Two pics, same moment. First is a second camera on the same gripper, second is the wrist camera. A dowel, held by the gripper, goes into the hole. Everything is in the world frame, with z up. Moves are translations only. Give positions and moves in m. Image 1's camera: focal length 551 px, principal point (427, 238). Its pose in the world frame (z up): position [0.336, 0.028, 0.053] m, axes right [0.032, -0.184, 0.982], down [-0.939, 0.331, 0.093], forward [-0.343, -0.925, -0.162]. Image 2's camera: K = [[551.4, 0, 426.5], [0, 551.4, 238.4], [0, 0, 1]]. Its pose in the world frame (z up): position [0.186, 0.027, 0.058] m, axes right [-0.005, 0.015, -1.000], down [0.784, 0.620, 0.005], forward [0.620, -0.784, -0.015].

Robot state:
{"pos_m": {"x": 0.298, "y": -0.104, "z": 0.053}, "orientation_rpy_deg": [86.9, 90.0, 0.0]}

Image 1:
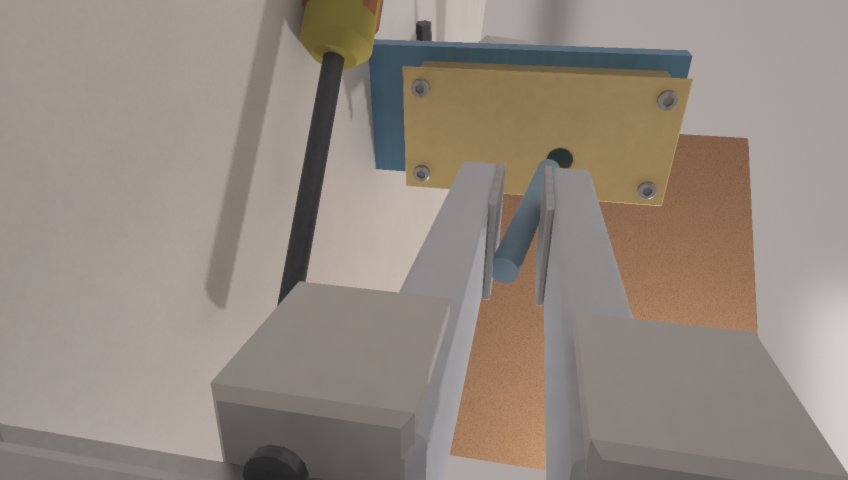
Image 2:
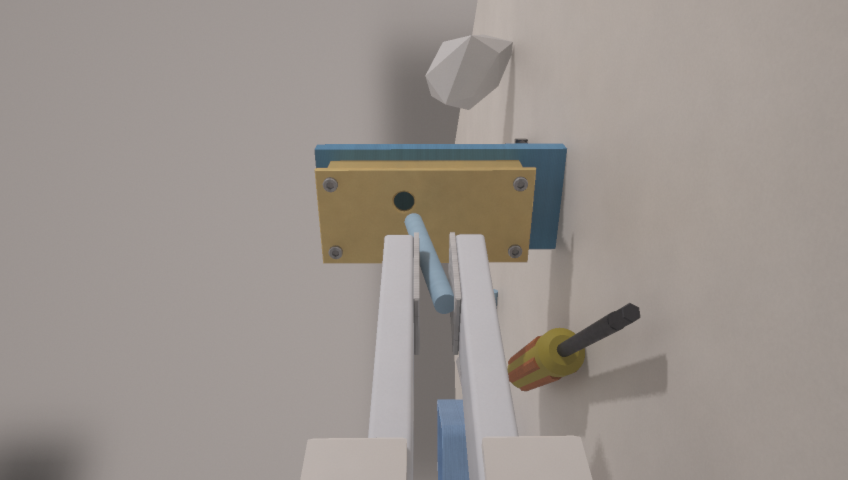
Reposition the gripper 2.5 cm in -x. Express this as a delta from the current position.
{"x": -0.025, "y": 0.000, "z": 0.000}
